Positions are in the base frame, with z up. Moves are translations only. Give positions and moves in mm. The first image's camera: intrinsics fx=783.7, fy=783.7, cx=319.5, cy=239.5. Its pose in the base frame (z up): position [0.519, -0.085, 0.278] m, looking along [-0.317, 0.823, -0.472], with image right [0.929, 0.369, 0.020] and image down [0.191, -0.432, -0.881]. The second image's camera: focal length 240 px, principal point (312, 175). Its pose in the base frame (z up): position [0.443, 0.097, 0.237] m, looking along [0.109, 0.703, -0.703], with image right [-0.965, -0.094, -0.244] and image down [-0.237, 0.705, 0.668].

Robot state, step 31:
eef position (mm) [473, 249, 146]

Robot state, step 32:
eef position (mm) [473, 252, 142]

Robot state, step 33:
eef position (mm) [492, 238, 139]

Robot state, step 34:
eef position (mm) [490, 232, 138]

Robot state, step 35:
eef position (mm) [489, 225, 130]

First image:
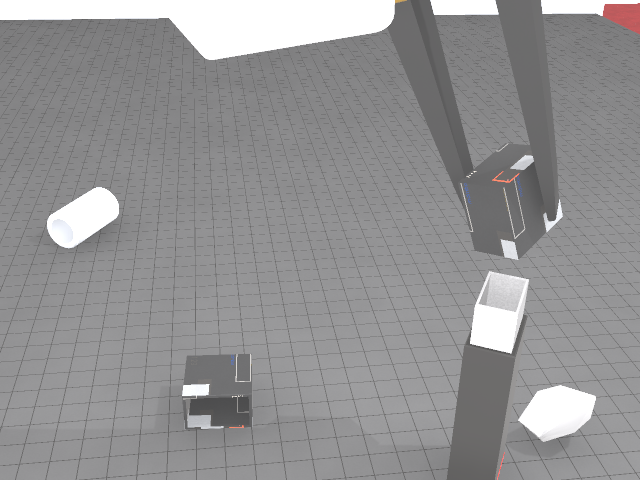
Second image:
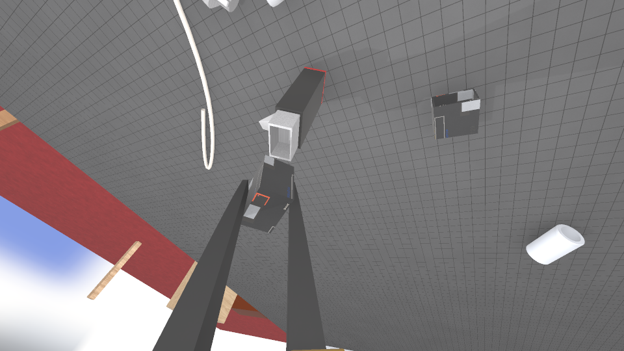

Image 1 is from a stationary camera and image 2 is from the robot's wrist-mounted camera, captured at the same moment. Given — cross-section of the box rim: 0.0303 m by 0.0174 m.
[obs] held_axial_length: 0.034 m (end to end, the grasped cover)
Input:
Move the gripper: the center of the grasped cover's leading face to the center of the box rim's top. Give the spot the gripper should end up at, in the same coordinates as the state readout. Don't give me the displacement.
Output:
[488, 206, 111]
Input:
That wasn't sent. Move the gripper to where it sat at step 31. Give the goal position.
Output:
[473, 249, 146]
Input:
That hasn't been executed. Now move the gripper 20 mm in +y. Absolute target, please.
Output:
[489, 245, 130]
